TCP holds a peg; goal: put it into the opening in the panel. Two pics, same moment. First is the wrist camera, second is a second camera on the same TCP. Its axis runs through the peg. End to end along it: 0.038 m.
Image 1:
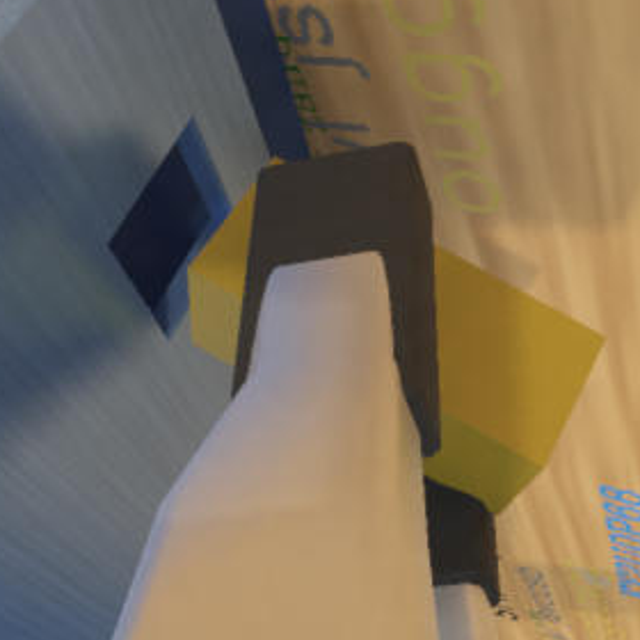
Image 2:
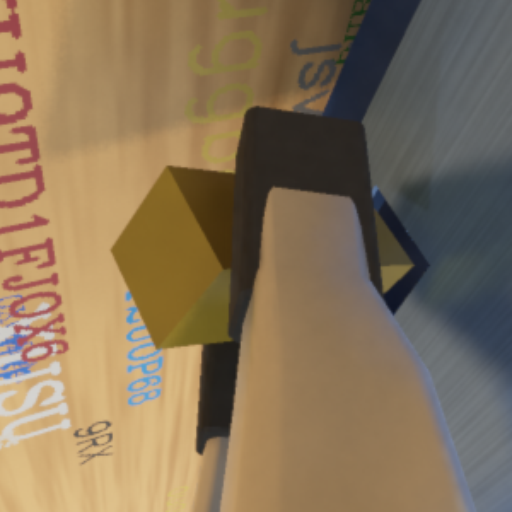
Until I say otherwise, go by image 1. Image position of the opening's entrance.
(180, 232)
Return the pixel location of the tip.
(231, 253)
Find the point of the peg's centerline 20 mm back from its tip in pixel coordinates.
(399, 346)
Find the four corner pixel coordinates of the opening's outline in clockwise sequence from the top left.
(192, 121), (236, 223), (169, 336), (111, 244)
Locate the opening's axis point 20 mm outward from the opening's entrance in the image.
(353, 277)
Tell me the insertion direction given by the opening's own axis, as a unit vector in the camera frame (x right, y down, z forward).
[-0.92, -0.26, 0.30]
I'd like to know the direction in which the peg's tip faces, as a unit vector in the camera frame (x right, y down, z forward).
[-0.87, -0.49, 0.07]
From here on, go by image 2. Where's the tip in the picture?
(354, 257)
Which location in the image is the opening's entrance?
(379, 258)
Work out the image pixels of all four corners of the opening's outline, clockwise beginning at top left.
(375, 188), (427, 265), (383, 326), (339, 253)
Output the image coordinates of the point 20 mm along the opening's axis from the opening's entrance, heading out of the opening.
(273, 276)
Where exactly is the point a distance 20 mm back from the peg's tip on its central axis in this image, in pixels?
(265, 258)
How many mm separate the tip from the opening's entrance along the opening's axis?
5.7 mm
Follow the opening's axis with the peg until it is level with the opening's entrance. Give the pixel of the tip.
(383, 253)
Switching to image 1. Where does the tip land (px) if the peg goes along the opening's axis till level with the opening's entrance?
(184, 240)
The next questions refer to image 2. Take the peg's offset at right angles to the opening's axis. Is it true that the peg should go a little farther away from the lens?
Yes
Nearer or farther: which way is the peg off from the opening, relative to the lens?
Nearer
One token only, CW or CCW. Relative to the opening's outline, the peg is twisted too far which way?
CW
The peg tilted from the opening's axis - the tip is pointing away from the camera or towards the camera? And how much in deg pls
18° away
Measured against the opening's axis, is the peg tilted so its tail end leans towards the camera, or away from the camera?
towards
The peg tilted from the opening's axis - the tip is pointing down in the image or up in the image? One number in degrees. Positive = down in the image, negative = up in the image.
5
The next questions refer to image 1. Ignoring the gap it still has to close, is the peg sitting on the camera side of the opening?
No
